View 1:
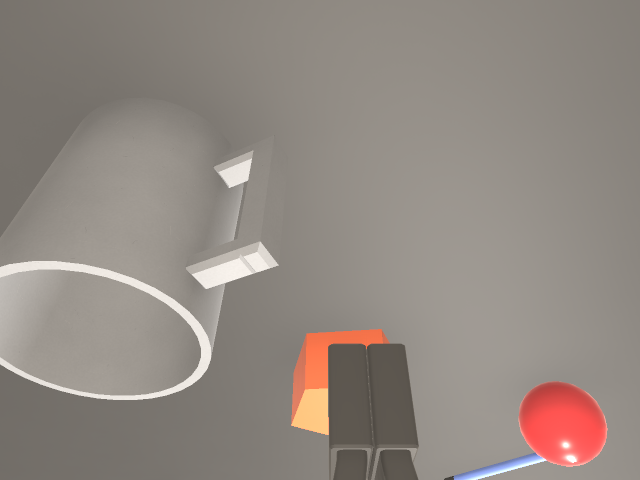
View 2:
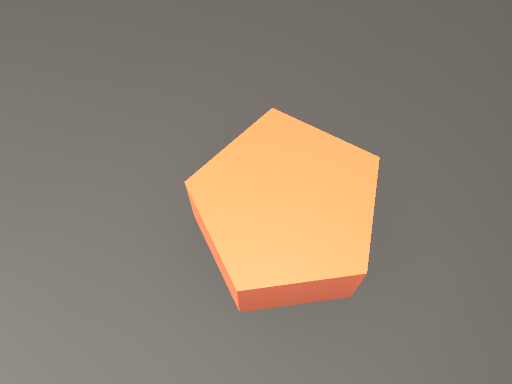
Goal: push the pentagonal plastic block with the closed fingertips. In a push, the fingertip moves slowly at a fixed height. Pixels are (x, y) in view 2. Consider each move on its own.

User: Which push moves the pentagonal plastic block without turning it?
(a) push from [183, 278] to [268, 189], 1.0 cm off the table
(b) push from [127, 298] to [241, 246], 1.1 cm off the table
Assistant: (b)
